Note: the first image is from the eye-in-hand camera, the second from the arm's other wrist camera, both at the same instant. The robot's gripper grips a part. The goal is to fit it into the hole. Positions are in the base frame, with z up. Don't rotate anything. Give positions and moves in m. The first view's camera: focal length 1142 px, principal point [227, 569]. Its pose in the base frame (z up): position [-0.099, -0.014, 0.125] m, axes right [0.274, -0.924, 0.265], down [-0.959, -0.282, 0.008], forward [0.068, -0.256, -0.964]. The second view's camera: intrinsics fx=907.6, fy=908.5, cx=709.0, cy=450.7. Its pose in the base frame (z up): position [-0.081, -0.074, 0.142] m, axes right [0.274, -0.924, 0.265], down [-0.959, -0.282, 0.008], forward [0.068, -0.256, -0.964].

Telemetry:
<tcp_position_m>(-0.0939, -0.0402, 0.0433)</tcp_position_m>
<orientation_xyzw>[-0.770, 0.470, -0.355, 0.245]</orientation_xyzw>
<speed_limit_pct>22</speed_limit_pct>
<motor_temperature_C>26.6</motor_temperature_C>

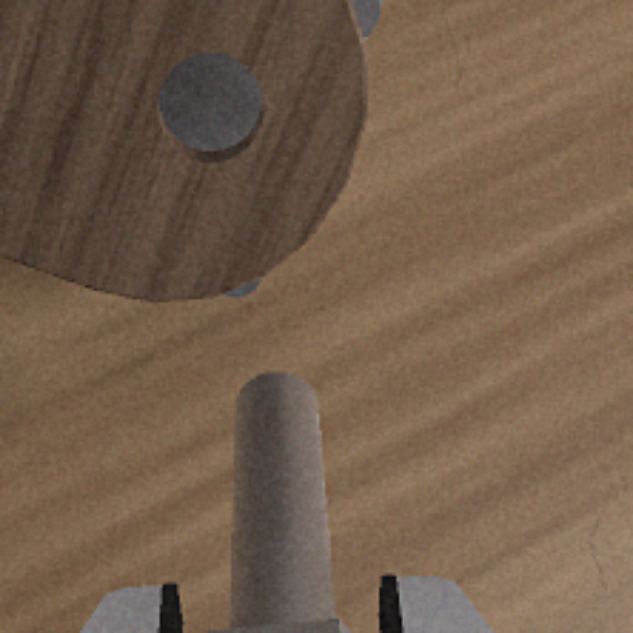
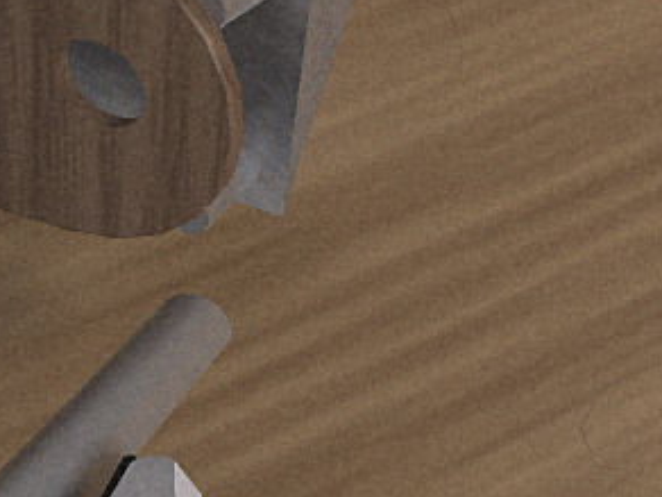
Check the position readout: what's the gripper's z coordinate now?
0.0433

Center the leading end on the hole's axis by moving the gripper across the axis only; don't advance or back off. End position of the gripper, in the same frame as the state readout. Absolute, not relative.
(-0.0781, -0.0256, 0.0564)
